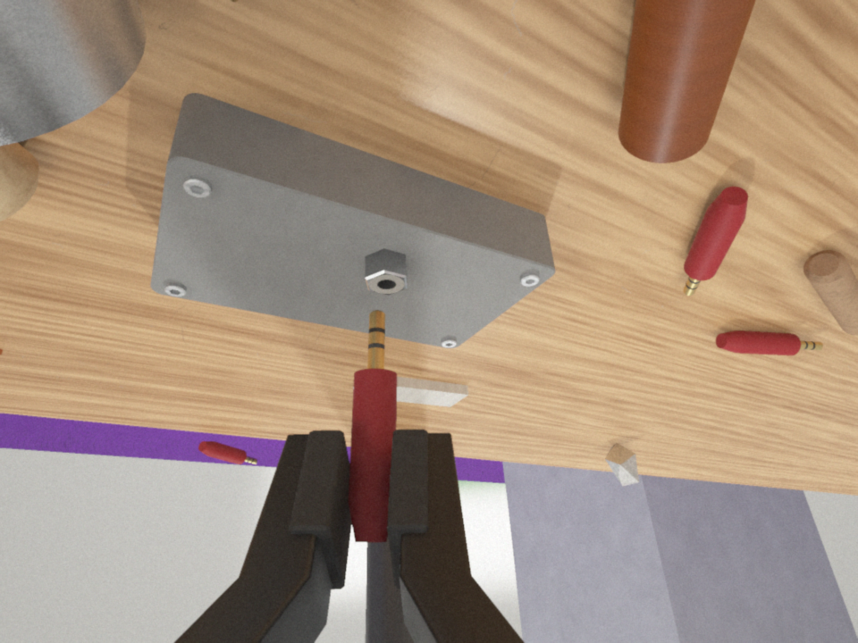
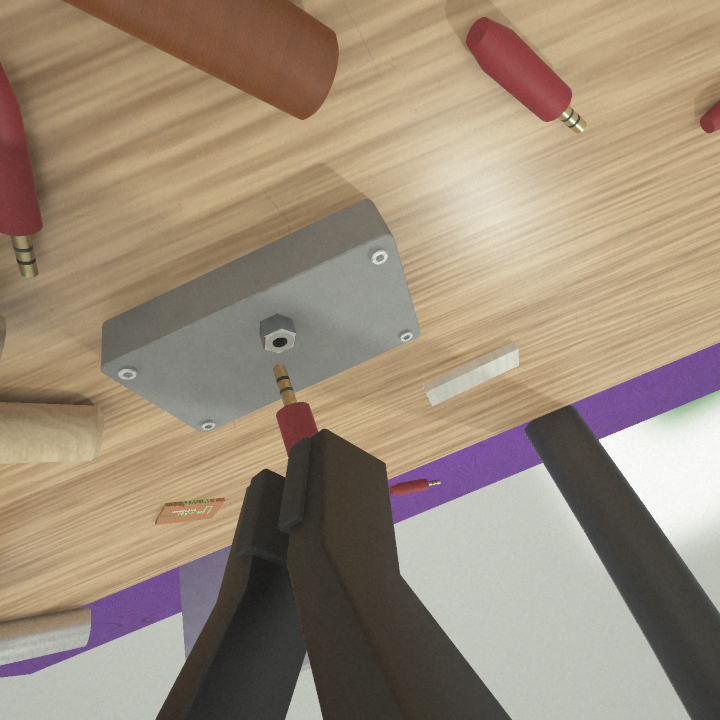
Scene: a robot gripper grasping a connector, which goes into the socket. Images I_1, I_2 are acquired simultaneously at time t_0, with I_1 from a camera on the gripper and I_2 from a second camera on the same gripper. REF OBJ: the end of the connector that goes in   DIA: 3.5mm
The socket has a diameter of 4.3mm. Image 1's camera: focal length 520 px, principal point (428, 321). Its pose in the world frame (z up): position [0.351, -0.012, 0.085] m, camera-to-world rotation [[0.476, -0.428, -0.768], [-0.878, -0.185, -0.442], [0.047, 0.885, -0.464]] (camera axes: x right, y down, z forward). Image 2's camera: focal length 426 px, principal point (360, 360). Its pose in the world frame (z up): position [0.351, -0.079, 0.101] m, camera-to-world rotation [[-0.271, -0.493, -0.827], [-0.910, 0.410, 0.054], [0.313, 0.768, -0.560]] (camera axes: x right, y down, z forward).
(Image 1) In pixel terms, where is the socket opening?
(386, 284)
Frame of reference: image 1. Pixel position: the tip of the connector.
(377, 312)
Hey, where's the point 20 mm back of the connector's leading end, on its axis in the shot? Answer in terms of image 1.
(374, 403)
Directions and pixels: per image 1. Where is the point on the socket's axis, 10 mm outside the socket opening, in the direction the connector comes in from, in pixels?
(387, 323)
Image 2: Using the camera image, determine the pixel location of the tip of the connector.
(278, 366)
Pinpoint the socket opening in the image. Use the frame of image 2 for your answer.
(280, 342)
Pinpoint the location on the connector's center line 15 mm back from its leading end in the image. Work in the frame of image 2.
(294, 414)
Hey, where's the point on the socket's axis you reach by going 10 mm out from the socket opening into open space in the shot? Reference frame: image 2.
(287, 370)
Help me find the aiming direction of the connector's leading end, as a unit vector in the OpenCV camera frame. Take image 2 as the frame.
[-0.35, -0.81, 0.47]
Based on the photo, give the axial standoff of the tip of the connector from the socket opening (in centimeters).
0.8
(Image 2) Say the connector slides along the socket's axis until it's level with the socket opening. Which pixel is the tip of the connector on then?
(273, 345)
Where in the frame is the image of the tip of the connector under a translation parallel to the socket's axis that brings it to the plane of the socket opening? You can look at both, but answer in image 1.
(377, 282)
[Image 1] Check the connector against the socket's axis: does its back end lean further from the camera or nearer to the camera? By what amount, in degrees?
6° further
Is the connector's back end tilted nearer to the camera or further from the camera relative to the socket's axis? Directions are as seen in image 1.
further
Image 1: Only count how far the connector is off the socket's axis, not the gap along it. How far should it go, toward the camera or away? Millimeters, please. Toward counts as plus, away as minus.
-1 mm
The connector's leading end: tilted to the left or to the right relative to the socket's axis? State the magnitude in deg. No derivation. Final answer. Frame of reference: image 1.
2° right
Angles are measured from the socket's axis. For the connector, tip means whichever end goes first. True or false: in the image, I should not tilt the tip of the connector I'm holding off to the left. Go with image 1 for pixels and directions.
False
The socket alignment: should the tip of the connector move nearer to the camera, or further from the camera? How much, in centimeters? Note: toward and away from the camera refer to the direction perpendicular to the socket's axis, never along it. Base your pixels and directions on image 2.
0.1 cm nearer
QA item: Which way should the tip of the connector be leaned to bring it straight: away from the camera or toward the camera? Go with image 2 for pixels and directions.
The tip should be leaned 5° away from the camera.
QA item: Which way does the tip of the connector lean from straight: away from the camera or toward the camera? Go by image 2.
The tip leans 5° toward the camera.
